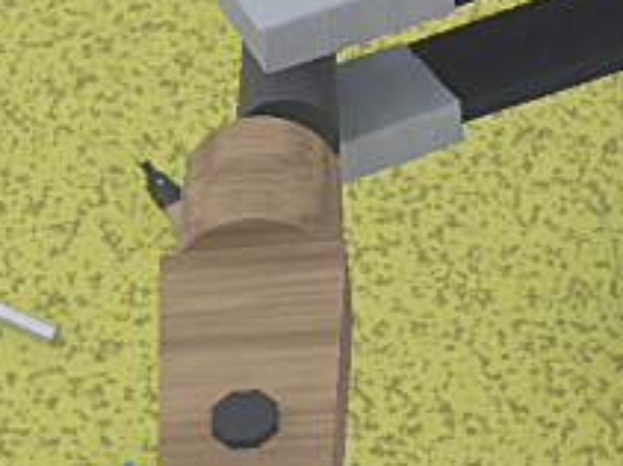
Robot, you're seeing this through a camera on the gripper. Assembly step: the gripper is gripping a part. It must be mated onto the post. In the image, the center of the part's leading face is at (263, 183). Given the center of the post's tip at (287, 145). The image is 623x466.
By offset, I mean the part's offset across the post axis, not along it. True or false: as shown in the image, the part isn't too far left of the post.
False
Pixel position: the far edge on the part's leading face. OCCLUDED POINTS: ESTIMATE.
(261, 244)
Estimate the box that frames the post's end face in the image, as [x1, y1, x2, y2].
[234, 99, 340, 188]
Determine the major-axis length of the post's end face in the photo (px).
106 px
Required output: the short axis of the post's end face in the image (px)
89 px
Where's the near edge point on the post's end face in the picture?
(288, 99)
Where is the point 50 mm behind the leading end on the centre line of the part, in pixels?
(253, 425)
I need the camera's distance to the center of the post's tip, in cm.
18.4 cm
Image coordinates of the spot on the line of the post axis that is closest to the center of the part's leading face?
(286, 187)
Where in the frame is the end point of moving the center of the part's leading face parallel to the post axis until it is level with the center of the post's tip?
(264, 141)
